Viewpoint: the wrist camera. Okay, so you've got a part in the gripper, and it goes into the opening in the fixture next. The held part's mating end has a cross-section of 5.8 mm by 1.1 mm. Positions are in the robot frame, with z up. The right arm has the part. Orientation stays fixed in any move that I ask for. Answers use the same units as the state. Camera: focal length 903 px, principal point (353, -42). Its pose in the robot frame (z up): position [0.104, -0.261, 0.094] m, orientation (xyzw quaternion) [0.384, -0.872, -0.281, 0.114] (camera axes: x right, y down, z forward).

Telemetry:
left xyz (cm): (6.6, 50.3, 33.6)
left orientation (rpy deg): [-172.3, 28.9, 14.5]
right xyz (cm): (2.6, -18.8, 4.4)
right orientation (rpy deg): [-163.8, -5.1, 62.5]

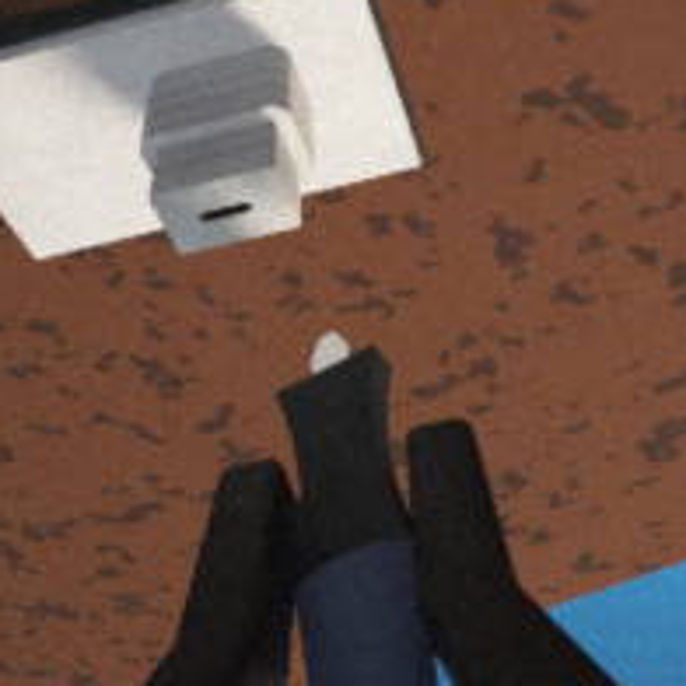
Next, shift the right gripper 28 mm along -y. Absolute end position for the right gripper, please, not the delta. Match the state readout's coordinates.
(2.6, -21.6, 4.4)
